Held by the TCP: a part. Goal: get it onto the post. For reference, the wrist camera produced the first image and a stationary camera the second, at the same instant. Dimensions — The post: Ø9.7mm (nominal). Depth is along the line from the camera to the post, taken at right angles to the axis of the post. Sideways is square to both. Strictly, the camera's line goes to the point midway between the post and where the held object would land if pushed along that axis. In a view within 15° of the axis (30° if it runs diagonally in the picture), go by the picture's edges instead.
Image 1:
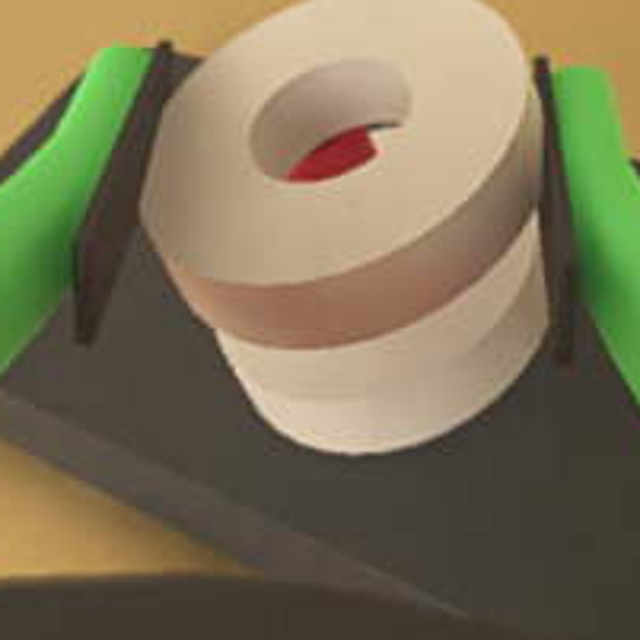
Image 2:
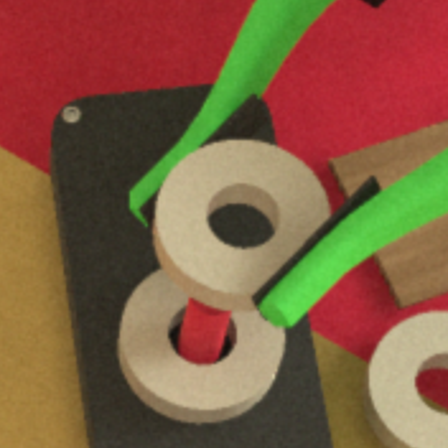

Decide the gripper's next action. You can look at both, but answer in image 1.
Shift the part 14 mm further from the camera. Then push it straight on.
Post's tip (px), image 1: (311, 121)
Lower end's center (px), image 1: (358, 183)
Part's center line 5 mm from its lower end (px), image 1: (341, 145)
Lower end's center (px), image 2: (238, 234)
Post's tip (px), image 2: (213, 295)
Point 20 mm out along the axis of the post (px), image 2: (224, 251)
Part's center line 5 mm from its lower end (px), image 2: (241, 223)
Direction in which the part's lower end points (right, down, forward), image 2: [0.01, 0.32, 0.95]
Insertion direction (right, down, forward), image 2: [0.00, 0.32, 0.95]
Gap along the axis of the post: 2 mm
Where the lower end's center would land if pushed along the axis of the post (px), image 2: (237, 240)
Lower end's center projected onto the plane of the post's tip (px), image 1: (367, 201)

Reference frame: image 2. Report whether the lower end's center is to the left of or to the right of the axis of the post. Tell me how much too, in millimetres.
Right, 2 mm

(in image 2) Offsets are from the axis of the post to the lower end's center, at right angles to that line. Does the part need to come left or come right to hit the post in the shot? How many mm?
Left, 2 mm
